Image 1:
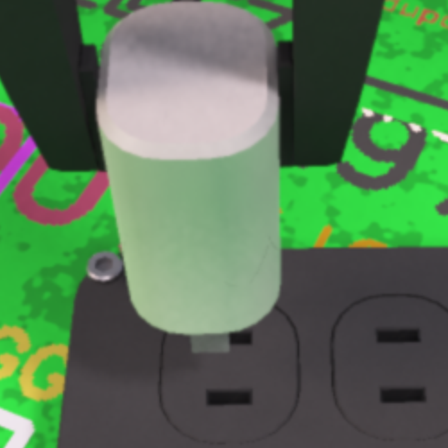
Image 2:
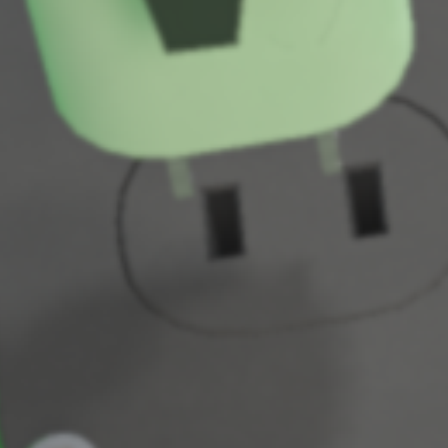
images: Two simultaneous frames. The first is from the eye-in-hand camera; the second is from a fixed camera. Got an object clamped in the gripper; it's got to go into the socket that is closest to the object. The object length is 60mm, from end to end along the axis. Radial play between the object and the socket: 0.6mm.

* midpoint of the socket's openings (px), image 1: [229, 366]
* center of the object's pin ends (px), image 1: [211, 318]
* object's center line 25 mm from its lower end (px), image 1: [202, 229]
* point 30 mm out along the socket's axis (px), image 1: [222, 267]
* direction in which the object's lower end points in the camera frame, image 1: [-0.02, 0.60, 0.80]
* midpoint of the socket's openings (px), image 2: [294, 210]
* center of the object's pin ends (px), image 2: [255, 158]
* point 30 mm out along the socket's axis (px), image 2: [252, 0]
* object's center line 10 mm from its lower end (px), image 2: [240, 88]
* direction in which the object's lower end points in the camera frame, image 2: [0.01, 0.60, 0.80]
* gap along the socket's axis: 12 mm
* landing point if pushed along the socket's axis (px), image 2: [272, 239]
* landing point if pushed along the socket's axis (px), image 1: [214, 356]
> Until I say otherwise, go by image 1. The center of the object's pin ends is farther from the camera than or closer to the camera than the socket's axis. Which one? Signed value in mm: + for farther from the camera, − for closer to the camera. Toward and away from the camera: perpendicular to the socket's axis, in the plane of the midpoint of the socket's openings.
2
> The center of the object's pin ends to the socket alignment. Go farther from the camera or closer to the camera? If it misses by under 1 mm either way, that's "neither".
closer
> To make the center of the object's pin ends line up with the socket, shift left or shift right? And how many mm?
3 mm right
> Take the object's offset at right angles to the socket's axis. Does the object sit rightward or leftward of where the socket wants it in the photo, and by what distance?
Leftward, 3 mm
